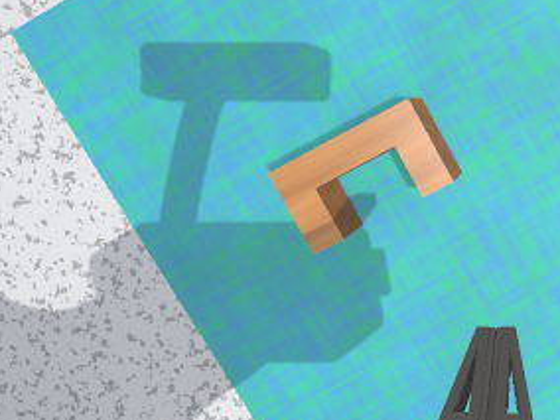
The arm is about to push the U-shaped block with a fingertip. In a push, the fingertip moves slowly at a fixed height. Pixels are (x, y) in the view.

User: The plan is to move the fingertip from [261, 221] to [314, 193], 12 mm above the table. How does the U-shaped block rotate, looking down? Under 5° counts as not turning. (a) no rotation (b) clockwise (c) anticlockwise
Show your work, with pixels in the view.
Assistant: In the view, it goes mostly right.
The center of mass is at [365, 165].
The push's line passes through the center of mass.
Pushing right, through the center of mass, slides it with almost no turn.
Answer: a
